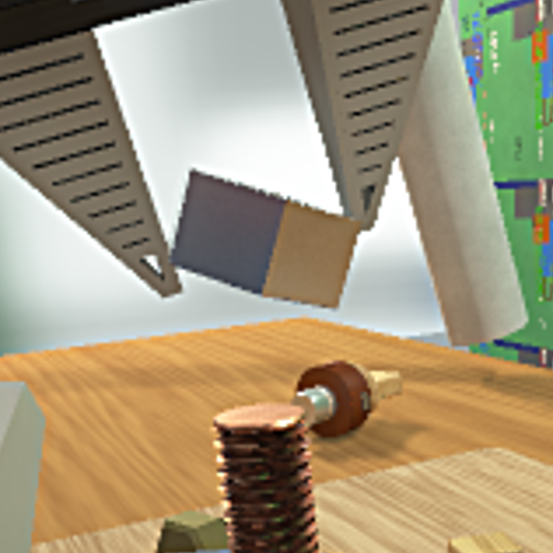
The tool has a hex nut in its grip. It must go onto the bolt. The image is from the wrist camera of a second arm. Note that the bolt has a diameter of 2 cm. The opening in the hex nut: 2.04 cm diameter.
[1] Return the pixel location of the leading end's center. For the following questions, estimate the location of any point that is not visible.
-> [249, 280]
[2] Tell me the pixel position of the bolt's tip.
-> [259, 414]
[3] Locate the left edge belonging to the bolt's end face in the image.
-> [215, 418]
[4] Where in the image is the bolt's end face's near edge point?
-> [260, 424]
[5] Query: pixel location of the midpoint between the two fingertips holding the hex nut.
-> [267, 259]
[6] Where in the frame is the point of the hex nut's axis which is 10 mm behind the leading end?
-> [263, 229]
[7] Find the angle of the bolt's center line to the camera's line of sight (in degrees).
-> 77
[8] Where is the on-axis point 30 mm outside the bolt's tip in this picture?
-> [244, 265]
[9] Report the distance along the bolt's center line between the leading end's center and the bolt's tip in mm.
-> 27.2 mm
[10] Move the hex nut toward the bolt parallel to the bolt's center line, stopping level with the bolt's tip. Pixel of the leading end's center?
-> [263, 417]
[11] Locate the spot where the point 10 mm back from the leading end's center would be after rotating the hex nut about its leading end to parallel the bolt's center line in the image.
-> [244, 227]
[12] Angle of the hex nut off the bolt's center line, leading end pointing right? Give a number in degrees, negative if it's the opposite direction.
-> -20
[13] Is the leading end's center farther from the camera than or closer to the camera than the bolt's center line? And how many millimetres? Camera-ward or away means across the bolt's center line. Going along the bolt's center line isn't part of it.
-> Can't tell exactly from this view: probably between 7.0 mm closer and 6.0 mm farther. I'd look again from closer, or from another side.
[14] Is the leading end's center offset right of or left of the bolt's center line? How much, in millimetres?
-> 0.7 mm right
